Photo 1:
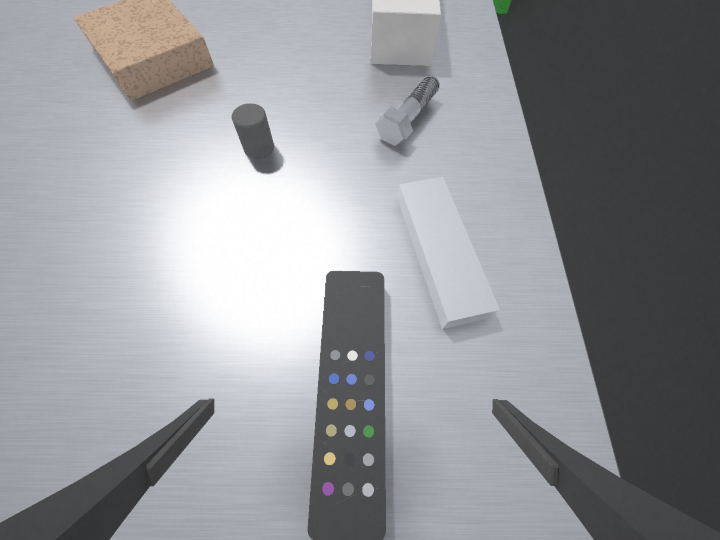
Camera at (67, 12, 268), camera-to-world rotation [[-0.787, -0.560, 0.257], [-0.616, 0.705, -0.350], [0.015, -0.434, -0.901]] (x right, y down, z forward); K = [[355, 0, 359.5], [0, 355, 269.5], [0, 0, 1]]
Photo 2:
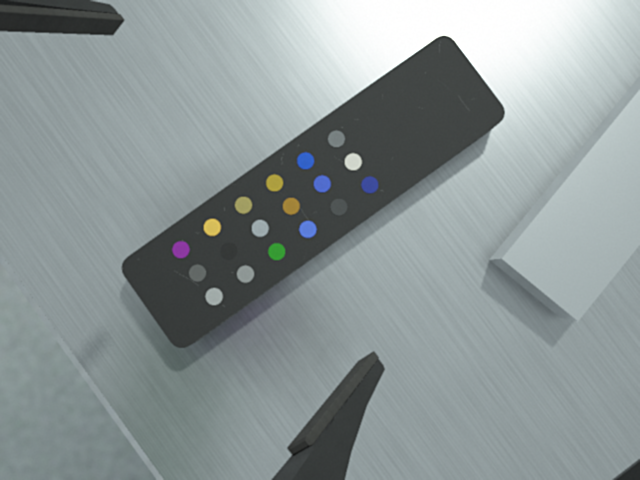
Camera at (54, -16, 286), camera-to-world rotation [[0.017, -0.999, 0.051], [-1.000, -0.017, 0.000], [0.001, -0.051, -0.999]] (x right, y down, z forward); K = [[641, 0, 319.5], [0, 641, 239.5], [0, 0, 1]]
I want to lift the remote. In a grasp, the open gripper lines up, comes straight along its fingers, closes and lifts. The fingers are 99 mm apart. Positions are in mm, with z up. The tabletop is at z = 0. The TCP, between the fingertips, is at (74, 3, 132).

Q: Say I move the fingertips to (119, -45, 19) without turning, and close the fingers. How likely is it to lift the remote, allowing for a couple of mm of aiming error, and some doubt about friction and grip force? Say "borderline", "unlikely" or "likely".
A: borderline
